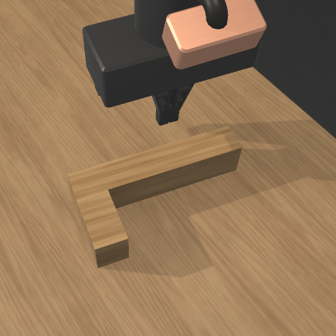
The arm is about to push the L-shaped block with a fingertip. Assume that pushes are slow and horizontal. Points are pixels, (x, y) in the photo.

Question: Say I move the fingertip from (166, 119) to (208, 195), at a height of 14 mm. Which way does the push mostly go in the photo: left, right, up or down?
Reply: down

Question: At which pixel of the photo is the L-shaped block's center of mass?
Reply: (143, 185)

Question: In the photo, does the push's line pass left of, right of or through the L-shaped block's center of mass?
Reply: Right of it

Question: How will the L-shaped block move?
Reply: It slides, and turns clockwise by about 35° (seen from above).
